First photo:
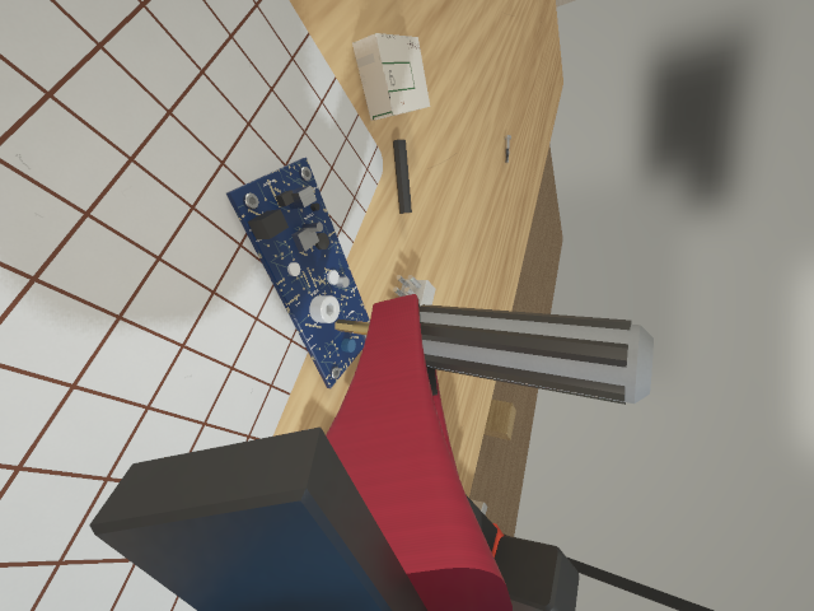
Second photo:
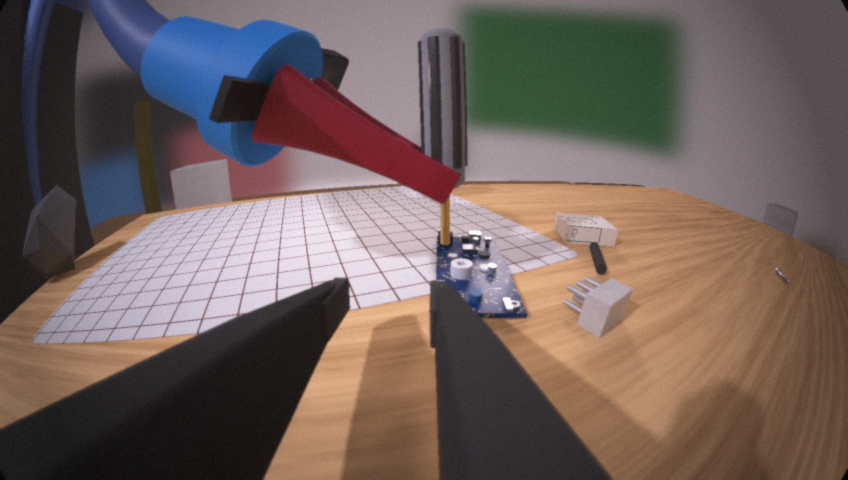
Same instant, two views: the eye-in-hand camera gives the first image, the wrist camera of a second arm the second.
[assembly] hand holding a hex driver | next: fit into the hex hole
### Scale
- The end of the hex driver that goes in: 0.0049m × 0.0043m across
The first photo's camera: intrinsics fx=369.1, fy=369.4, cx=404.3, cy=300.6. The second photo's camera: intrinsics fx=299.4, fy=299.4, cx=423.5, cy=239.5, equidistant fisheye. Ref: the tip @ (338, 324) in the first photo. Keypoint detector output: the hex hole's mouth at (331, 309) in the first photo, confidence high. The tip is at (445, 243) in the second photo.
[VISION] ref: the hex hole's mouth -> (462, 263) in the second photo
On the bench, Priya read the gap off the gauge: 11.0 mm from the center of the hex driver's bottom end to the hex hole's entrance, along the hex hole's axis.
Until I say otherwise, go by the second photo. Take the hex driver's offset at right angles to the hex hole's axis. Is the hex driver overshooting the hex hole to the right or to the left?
left
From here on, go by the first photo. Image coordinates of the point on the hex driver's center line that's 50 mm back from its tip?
(447, 339)
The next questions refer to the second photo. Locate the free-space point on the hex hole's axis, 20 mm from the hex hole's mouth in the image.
(464, 227)
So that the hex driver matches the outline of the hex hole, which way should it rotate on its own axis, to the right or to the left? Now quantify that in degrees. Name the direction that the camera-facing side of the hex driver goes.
Unclear from this view: probably between 19° left and 10° right. A closer look or another angle would help.
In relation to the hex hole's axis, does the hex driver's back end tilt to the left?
Yes
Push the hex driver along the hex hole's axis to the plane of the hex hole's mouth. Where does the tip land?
(444, 262)
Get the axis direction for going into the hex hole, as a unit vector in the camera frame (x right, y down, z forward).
[-0.02, 0.93, 0.36]
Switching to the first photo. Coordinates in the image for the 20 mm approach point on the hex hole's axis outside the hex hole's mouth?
(367, 311)
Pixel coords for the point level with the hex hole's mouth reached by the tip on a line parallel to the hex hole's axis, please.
(318, 323)
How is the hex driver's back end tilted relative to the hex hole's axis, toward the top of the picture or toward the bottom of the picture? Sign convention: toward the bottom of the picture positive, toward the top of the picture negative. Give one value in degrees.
2
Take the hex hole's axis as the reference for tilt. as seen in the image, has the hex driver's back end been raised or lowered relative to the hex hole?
it's been lowered.
